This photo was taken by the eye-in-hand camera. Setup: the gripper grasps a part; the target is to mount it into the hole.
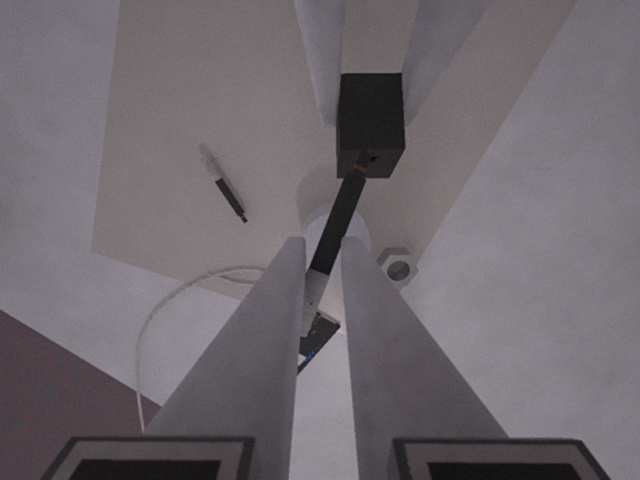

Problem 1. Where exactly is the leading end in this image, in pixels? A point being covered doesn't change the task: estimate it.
(364, 154)
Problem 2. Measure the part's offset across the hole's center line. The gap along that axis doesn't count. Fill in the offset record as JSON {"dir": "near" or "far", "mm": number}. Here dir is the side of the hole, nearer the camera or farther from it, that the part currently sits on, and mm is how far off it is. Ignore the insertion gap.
{"dir": "near", "mm": 9.6}
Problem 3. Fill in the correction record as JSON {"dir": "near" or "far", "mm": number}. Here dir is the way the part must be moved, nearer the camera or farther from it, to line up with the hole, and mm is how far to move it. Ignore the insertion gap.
{"dir": "far", "mm": 9.6}
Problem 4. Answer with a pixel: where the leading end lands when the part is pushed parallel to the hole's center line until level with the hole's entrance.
(364, 146)
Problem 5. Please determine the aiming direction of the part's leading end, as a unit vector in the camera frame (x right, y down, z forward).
[0.36, -0.93, 0.07]
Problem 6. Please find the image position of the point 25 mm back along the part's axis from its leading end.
(337, 225)
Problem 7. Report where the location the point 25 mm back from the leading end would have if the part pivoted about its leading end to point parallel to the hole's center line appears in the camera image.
(367, 228)
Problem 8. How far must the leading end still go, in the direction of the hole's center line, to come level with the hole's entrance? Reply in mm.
2.6 mm
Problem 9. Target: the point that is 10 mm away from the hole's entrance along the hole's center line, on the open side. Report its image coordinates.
(373, 186)
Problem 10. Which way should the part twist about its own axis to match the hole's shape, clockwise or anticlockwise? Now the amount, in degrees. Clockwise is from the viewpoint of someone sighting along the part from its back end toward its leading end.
Unclear from this view: probably between 9° clockwise and 31° anticlockwise. A closer look or another angle would help.
